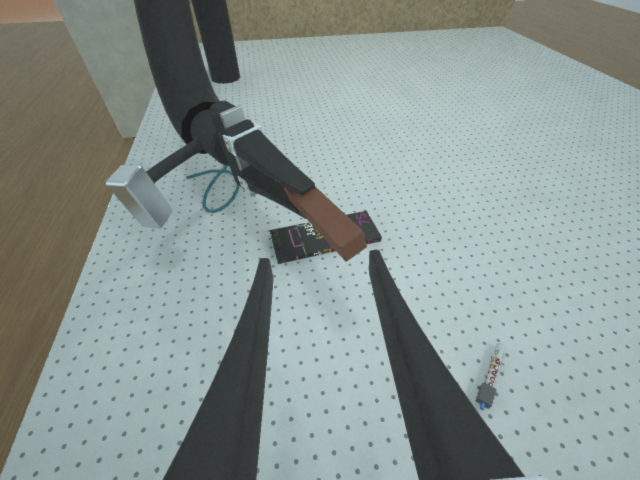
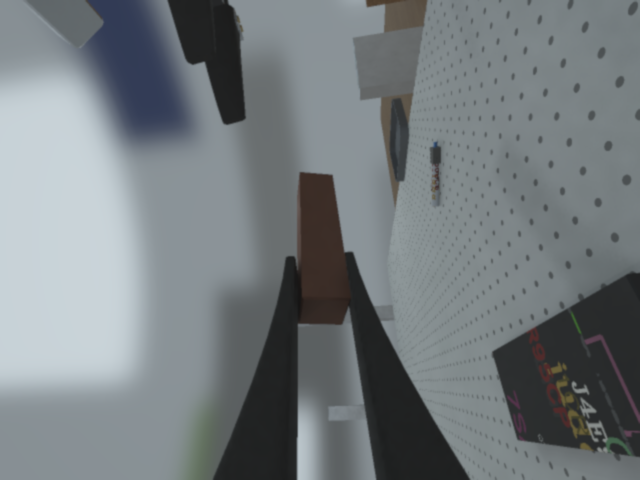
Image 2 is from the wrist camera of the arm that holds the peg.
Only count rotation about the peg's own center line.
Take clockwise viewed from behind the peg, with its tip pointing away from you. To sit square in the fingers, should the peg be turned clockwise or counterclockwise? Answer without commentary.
Counterclockwise
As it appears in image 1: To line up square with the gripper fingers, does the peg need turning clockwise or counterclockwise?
Clockwise
